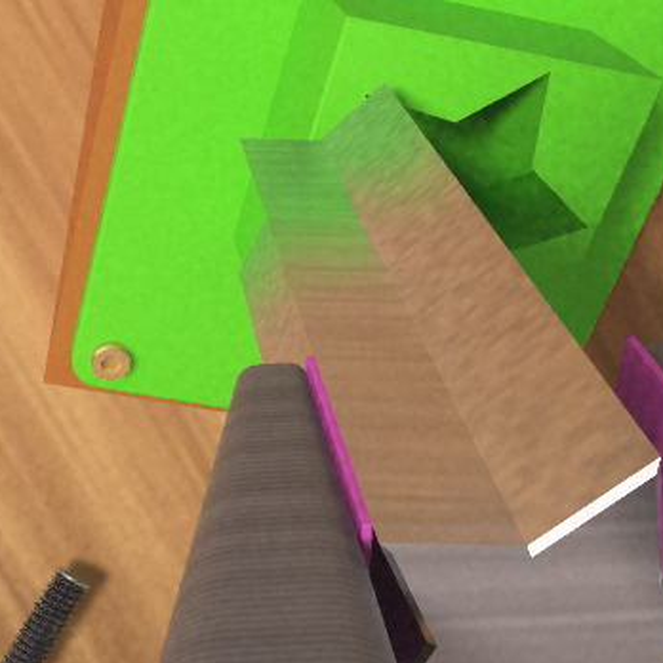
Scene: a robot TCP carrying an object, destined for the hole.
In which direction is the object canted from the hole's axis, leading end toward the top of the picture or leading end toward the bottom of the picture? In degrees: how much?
0°

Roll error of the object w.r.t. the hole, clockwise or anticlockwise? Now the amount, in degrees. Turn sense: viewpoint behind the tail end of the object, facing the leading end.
anticlockwise, 15°

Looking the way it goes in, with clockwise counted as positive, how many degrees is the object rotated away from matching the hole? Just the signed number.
-15

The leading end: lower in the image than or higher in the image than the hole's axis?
higher

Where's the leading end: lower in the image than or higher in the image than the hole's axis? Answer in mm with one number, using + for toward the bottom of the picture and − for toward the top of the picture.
-2

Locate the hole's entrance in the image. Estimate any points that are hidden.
(451, 201)

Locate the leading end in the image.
(337, 199)

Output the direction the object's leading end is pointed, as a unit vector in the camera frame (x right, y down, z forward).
[0.01, -0.55, 0.83]

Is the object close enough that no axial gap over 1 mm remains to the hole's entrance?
no

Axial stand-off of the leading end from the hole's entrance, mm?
4 mm

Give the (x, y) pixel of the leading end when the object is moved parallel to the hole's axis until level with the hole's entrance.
(329, 185)
